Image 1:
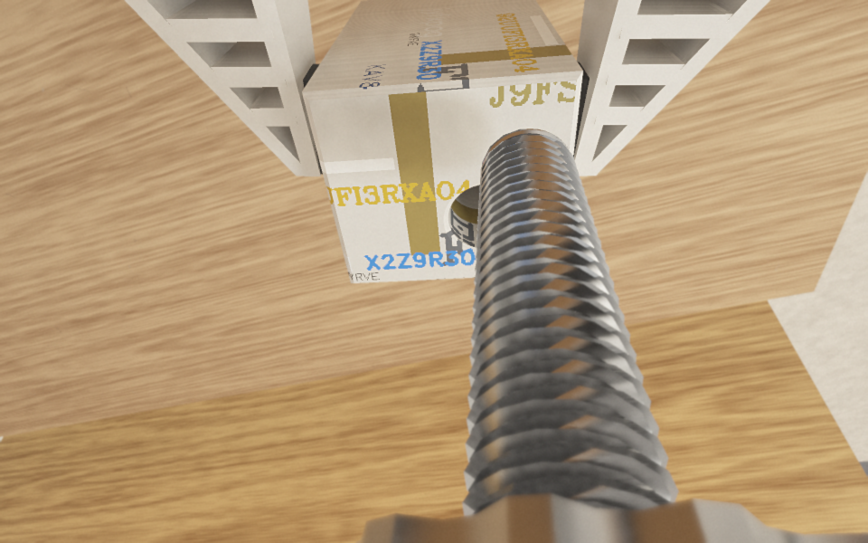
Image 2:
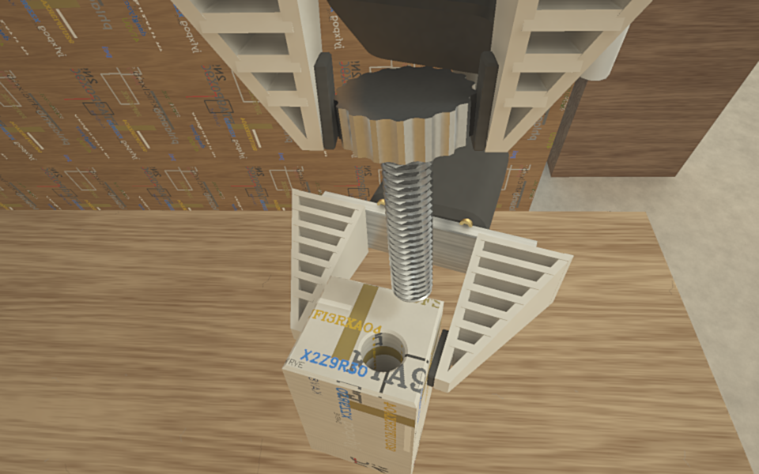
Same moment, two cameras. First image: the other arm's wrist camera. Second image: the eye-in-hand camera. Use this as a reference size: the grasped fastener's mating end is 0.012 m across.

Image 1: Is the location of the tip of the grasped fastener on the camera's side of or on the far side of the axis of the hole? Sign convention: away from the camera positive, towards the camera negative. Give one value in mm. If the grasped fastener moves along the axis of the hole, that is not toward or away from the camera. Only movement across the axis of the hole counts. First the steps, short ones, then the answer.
Image 1: tip at [526, 171], hole at [486, 220]
Image 2: tip at [412, 288], hole at [382, 350]
Let g be the gap along the axis, d the offset away from image 1's camera, and s the offset to the right in image 1
s ≈ 6.8 mm
In image 1 it looks -5.5 mm out along the axis: 0.56 g + 0.82 d - 0.06 s = -5.5
In image 2 it looks 17.2 mm out along the axis: 0.51 g - 0.85 d - 0.15 s = 17.2
Solving: g = 11.9 mm, d = -14.3 mm
Answer: -14.3
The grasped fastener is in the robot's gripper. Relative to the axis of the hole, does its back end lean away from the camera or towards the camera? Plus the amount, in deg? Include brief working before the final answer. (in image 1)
If it were straight, the grasped fastener would be seen about 30° from end-on
It's seen about 26° from end-on
Its back end leans 30 - 26 = 4° towards the camera, so its tip points away from the camera
Answer: 4 degrees towards
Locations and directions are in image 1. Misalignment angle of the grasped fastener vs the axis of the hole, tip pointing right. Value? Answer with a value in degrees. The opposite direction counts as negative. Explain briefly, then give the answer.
Tip at [526, 171]
30 mm back along its center line: [547, 343]
If it were straight, that would be at [574, 355]
The difference has a component of 25.6 px left
At about 13.05 px/mm, that's 25.6 / 13.05 = 2.0 mm
Its back end leans asin(2.0 / 30) = 4° that way, so its tip points right
Answer: +4
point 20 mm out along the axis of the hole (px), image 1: [496, 303]
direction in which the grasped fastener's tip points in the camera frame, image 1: [0.10, -0.61, 0.79]
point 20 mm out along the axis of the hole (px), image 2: [381, 308]
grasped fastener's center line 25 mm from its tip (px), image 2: [409, 220]
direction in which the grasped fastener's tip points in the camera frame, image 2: [0.08, 0.76, 0.64]
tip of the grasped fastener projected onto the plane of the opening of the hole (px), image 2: [410, 312]
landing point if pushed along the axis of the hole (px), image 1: [516, 132]
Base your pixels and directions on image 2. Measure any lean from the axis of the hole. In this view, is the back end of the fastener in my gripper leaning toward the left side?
Yes
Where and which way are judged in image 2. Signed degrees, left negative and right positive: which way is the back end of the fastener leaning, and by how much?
-3°
